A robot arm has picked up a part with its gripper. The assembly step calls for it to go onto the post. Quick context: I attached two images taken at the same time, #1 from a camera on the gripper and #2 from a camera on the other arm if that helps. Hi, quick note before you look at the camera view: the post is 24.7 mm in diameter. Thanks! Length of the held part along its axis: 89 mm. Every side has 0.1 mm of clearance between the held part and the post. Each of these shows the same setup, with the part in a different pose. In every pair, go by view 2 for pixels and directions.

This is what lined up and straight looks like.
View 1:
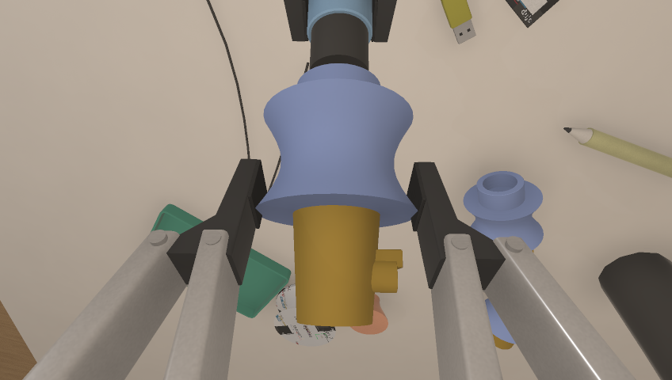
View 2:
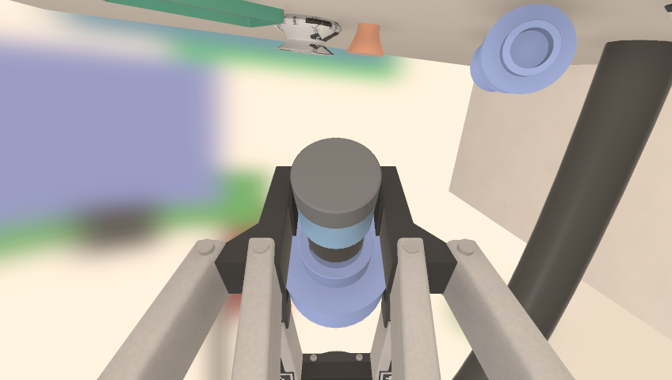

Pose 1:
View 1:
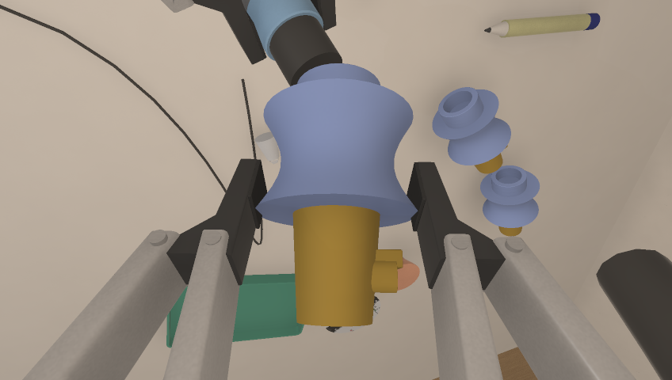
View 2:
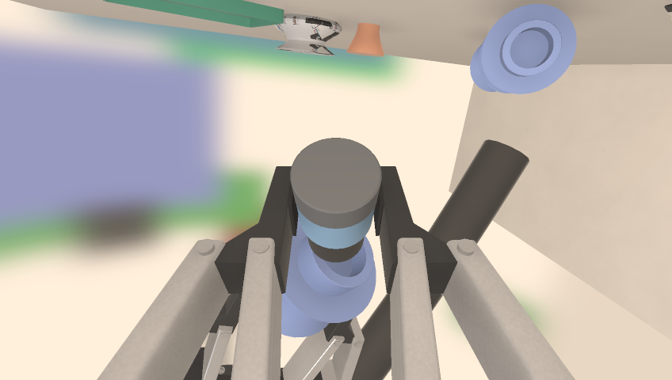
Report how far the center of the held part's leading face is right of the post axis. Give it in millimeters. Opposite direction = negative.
+4

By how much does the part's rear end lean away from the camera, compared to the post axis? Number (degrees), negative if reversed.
-5

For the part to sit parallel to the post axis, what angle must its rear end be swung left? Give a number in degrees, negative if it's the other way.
-30
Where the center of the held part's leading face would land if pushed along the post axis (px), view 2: (344, 240)
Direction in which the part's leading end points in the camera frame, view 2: [0.50, -0.49, -0.71]

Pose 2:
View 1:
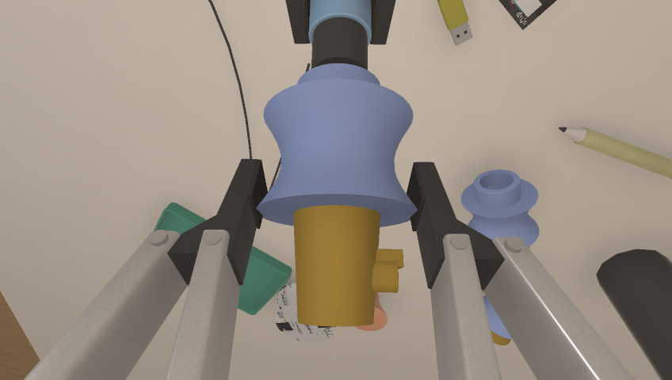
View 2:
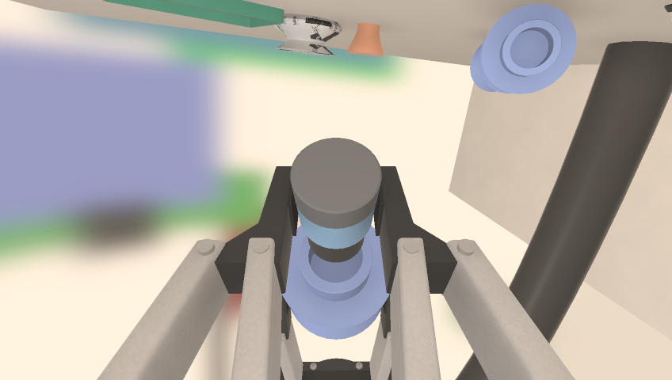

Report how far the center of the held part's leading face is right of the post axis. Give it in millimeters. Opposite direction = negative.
0

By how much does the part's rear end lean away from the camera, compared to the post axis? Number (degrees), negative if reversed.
0

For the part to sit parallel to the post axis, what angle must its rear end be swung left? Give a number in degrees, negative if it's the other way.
0
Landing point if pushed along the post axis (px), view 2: (335, 247)
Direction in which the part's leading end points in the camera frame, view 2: [0.00, -0.52, -0.86]

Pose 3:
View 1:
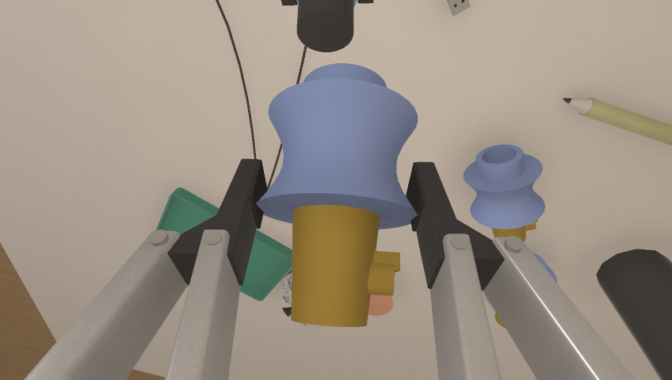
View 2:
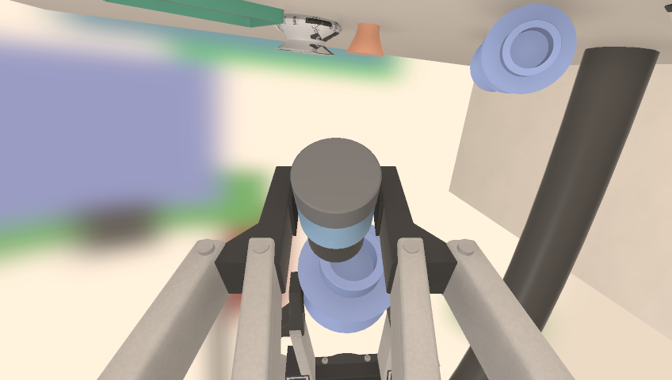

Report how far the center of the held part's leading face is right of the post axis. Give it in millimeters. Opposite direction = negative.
+9

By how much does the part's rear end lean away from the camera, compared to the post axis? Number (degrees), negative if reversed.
0

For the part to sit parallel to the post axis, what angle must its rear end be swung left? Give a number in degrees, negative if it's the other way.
-3
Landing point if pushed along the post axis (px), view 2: (355, 234)
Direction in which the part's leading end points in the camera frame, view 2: [0.05, -0.52, -0.85]

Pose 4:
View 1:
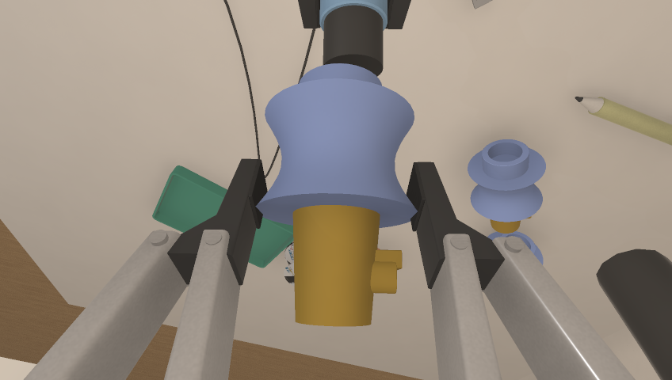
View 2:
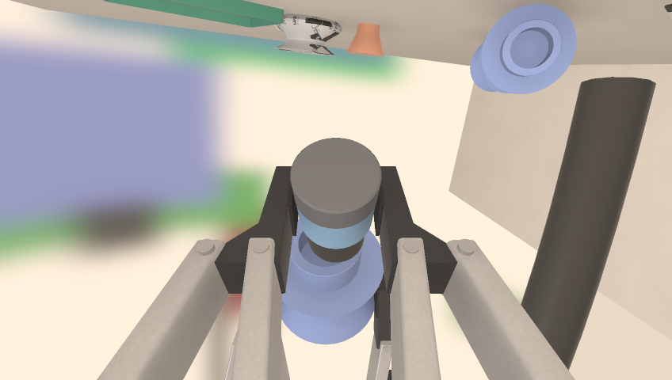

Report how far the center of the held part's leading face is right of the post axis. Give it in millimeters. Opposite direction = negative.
-5

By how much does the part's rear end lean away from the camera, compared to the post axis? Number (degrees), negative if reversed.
-10

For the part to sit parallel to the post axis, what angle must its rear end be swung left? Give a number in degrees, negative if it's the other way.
-1
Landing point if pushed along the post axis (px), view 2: (324, 234)
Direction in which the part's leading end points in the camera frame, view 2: [0.01, -0.66, -0.75]
